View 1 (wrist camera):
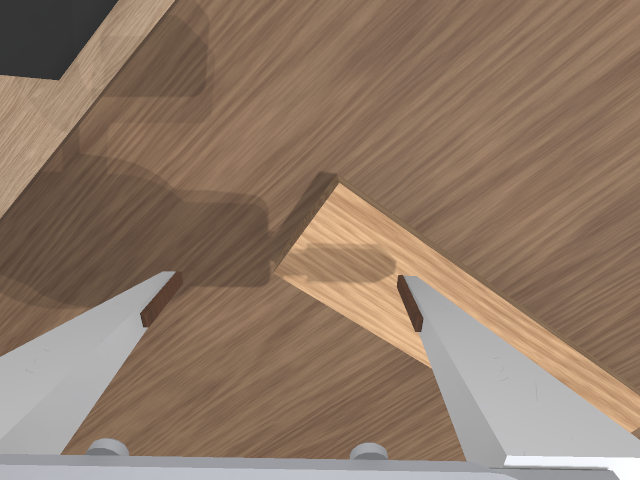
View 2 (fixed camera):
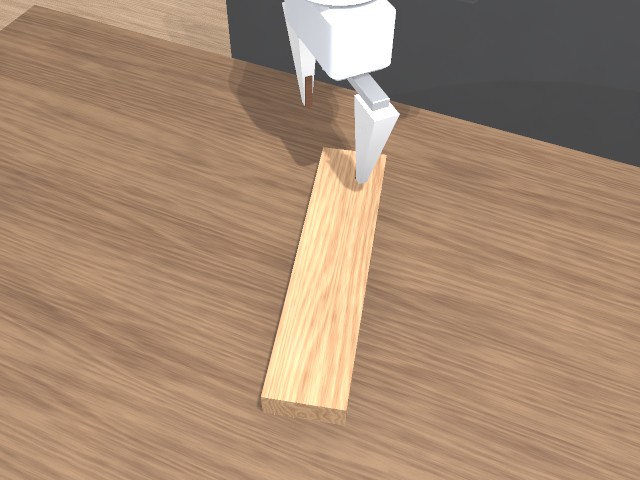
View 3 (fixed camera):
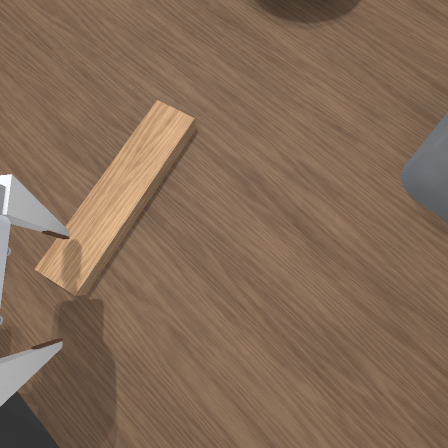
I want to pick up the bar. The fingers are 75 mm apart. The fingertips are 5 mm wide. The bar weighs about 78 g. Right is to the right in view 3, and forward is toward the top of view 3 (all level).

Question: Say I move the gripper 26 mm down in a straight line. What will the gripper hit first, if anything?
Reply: The bar
